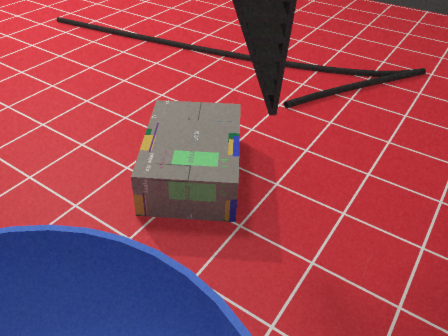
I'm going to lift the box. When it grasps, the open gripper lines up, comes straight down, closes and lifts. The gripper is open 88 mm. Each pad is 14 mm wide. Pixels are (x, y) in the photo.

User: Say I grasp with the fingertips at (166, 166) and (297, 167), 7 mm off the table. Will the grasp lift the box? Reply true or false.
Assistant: false
